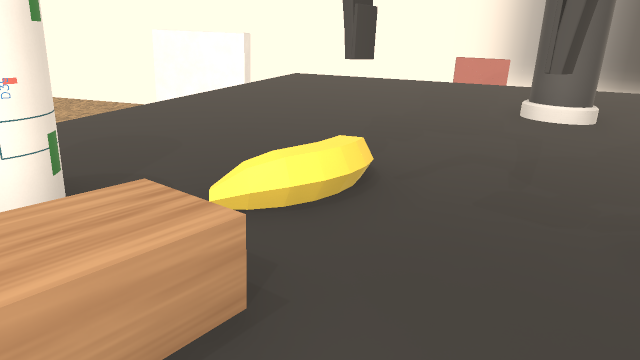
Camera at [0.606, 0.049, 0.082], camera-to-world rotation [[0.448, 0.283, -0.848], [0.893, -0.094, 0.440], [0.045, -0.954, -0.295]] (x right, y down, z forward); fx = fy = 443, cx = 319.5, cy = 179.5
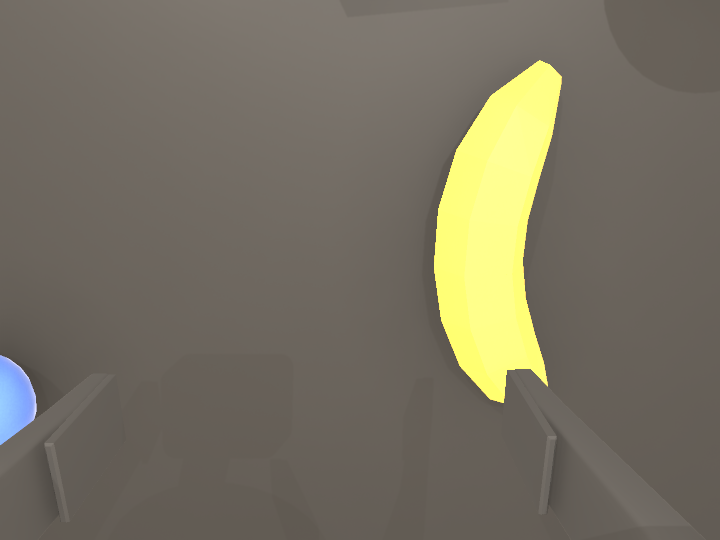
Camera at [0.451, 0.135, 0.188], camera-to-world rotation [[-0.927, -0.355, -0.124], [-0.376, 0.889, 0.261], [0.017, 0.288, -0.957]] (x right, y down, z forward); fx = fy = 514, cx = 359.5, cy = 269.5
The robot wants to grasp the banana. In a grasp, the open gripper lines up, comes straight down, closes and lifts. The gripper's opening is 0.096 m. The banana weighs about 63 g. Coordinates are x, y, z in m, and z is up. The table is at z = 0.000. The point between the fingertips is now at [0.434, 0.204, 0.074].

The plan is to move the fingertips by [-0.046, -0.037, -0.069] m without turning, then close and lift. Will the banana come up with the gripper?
Yes.
